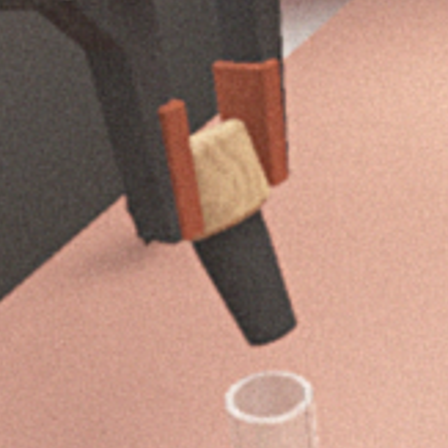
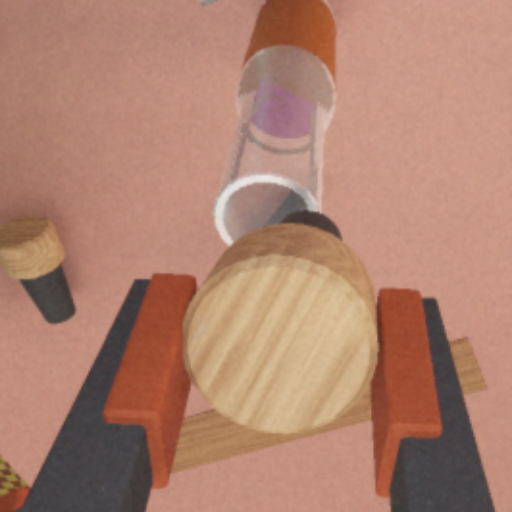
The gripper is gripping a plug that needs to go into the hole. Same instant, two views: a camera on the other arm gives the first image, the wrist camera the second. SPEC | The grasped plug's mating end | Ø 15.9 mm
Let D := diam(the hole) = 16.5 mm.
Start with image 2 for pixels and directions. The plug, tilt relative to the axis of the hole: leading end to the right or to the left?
Right
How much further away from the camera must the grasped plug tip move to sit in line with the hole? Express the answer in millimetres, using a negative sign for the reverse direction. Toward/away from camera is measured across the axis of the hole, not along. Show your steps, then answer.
Image 2: leading end at (307, 244), hole at (267, 220)
Image 1: leading end at (272, 332), hole at (268, 395)
Let g be the gap along the axis, d the offset away from image 2's camera, and s the offset to the right in image 2
s ≈ 7.5 mm
In image 2 it looks 3.0 mm out along the axis: 0.56 g + 0.83 d - 0.05 s = 3.0
In image 1 it looks 13.5 mm out along the axis: 0.83 g - 0.38 d + 0.42 s = 13.5
Solving: g = 10.9 mm, d = -3.3 mm
Final answer: 3.3
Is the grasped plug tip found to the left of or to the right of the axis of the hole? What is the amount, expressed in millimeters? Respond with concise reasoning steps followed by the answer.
Leading end at (307, 244), hole at (267, 220)
Gap along the axis ≈ 11.0 mm
Pushed straight in, it lands at (309, 210)
Its miss has a component of 40.8 px to the right
Scale that way ≈ 5.45 px/mm
Offset = 40.8 / 5.45 = 7.5 mm
Final answer: Right, 7.5 mm
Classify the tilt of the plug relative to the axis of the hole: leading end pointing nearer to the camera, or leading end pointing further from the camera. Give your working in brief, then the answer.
If it were straight, the plug would be seen about 36° from end-on
It's seen about 17° from end-on
Its tail end leans 36 - 17 = 19° nearer to the camera, so its leading end points further from the camera
Final answer: Further
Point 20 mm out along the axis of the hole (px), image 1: (258, 314)
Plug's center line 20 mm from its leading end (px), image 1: (234, 247)
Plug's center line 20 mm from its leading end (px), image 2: (296, 285)
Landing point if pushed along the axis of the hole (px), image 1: (277, 374)
